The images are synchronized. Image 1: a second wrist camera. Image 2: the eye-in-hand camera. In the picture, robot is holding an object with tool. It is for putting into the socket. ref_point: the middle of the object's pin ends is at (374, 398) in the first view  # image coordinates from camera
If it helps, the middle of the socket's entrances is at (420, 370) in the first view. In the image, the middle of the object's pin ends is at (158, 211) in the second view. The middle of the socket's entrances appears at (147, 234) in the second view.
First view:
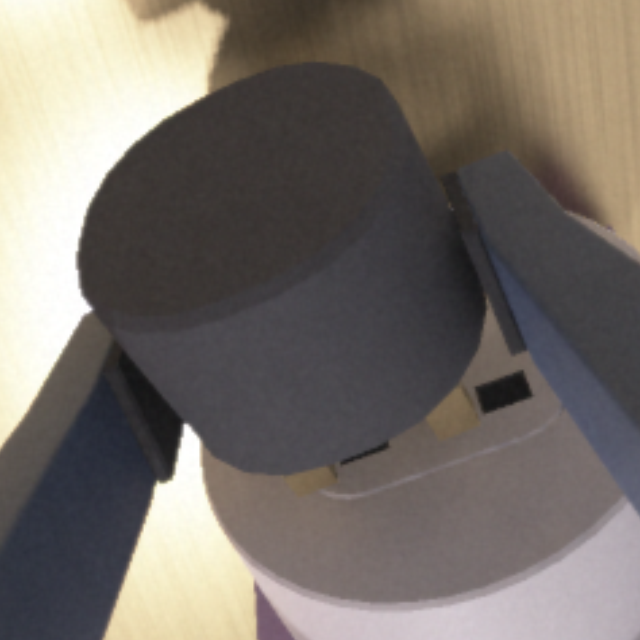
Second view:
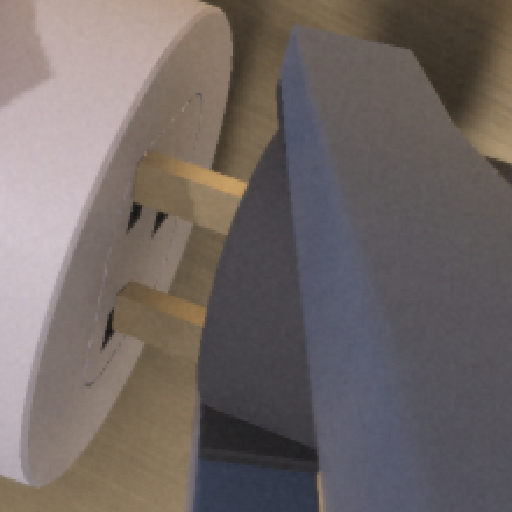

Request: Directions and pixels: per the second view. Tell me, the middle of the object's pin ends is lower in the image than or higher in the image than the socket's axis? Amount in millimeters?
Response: higher, 3.9 mm
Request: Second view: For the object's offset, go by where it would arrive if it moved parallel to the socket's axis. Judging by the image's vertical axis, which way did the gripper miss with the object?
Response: Up
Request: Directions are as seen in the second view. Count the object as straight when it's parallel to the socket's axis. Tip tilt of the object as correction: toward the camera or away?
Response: As correction, the tip should be tilted 6° toward the camera.
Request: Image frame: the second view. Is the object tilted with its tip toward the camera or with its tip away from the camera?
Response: It's tilted 6° with its tip away from the camera.
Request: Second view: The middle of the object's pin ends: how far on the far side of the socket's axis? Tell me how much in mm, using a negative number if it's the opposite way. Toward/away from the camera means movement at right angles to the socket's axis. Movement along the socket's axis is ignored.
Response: -7.7
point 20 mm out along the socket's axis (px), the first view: (375, 278)
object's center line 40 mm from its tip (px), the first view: (261, 224)
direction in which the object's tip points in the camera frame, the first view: [0.41, 0.74, 0.52]
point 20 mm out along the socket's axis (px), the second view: (265, 274)
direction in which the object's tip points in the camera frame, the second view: [-0.94, -0.30, 0.18]
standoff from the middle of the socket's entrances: 1.9 mm
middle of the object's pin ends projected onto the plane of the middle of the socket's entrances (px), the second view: (146, 207)
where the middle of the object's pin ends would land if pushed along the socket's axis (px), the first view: (378, 407)
